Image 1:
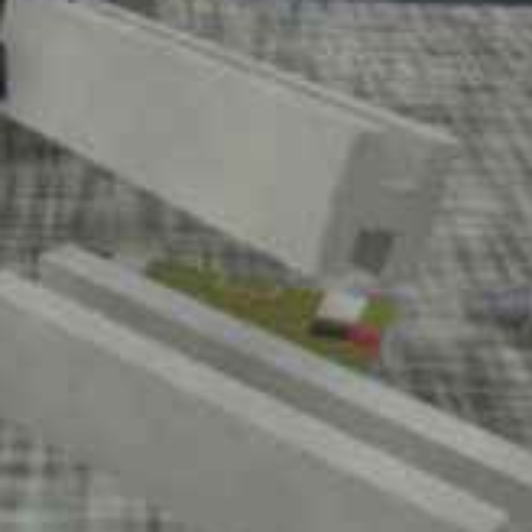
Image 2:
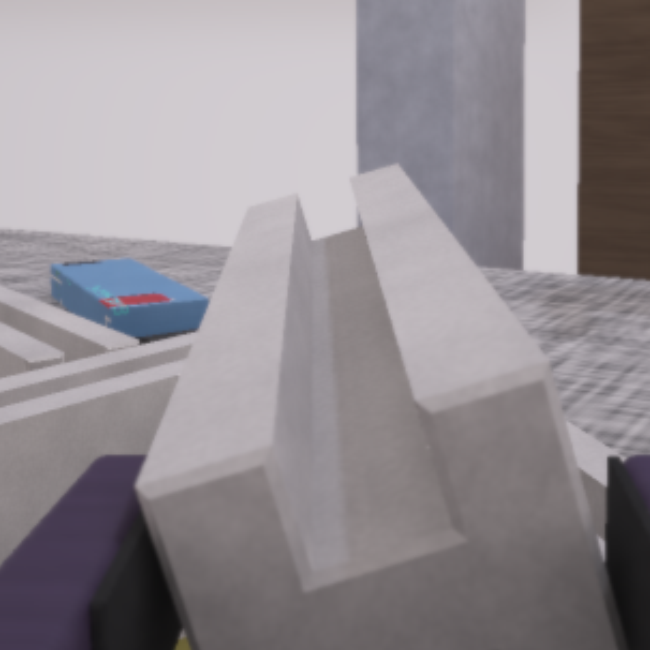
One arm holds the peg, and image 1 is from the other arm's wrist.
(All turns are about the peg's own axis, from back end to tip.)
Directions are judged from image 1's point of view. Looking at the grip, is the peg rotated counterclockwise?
No
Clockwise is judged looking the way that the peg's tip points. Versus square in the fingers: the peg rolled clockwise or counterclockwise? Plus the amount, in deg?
Counterclockwise, 16°
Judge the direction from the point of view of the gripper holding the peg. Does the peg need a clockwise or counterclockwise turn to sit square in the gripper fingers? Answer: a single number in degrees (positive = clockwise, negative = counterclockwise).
16
